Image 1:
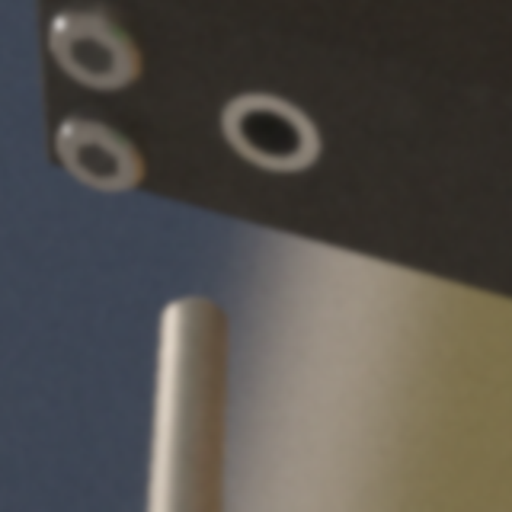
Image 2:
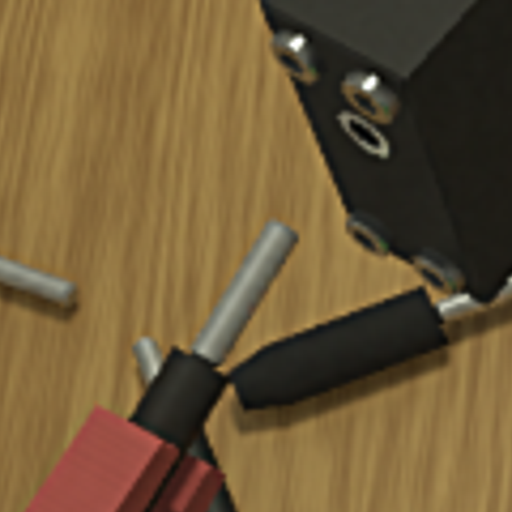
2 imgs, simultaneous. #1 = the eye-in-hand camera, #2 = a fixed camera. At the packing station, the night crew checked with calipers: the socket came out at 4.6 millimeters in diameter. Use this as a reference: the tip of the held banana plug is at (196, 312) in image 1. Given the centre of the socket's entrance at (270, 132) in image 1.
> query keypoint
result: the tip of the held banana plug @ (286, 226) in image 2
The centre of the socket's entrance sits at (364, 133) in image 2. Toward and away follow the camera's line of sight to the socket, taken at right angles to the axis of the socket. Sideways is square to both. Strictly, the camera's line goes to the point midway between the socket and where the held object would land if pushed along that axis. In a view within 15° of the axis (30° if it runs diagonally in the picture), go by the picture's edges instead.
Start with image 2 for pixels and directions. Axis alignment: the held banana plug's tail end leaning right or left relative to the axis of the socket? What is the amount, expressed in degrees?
right, 10 degrees
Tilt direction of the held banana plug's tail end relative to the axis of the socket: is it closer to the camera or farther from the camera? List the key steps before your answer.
If it were straight, the held banana plug would be seen about 72° from end-on
It's seen about 87° from end-on
Its tail end leans 87 - 72 = 15° farther from the camera, so its tip points closer to the camera
So: farther
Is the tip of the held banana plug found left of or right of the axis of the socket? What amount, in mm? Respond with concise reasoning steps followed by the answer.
Tip at (286, 226), socket at (364, 133)
Gap along the axis ≈ 14.7 mm
Pushed straight in, it lands at (366, 134)
Its miss has a component of 2.0 px right
Scale that way ≈ 9.06 px/mm
Offset = 2.0 / 9.06 = 0.2 mm
So: right, 0.2 mm
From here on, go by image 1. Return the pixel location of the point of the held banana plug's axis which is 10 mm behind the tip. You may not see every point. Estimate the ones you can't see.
(188, 475)
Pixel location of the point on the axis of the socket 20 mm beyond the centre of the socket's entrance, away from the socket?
(164, 393)
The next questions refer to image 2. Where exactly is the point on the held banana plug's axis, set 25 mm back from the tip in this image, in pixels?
(170, 415)
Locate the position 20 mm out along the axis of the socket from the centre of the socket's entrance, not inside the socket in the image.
(254, 258)
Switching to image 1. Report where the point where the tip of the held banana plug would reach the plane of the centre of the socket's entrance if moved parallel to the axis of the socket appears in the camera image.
(270, 130)
